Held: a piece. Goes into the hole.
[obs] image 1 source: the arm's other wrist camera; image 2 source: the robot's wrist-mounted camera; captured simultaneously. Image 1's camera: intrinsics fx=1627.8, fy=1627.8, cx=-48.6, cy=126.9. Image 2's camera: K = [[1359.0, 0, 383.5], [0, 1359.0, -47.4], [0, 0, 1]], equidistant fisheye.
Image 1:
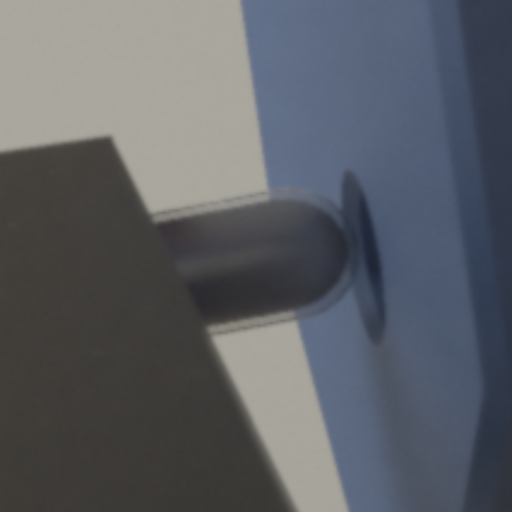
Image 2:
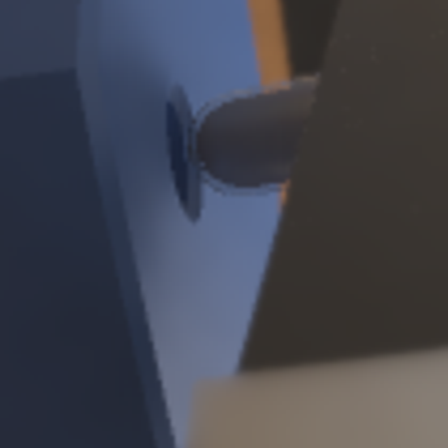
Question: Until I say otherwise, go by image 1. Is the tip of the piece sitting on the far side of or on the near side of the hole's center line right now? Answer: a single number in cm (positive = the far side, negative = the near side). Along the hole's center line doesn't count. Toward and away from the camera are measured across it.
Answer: 0.1
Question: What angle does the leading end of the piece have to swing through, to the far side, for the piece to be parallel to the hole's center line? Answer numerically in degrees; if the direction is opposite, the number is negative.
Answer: 2
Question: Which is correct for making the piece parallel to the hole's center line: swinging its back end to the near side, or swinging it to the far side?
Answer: near side
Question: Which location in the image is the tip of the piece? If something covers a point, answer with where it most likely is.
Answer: (355, 241)
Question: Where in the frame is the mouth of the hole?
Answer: (362, 257)
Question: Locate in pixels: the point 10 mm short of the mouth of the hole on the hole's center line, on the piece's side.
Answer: (237, 275)
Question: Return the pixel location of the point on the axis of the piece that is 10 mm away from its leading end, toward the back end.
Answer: (231, 264)
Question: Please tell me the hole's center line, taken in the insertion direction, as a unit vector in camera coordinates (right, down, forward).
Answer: [0.99, -0.15, -0.05]
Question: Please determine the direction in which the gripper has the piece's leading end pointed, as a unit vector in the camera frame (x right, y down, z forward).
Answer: [0.98, -0.20, -0.07]
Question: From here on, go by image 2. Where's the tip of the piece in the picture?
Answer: (190, 152)
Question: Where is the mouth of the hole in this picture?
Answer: (185, 153)
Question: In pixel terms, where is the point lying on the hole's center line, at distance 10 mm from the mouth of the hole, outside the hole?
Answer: (283, 140)
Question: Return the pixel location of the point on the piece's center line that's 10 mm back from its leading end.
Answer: (286, 135)
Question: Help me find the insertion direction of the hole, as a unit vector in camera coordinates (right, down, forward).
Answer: [-0.99, 0.15, 0.05]
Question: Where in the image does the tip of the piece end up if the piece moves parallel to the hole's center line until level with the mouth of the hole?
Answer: (188, 153)
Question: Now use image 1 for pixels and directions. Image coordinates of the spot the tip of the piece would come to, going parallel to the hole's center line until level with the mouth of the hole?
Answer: (358, 240)
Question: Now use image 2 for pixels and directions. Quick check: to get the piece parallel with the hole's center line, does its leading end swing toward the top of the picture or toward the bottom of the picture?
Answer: up
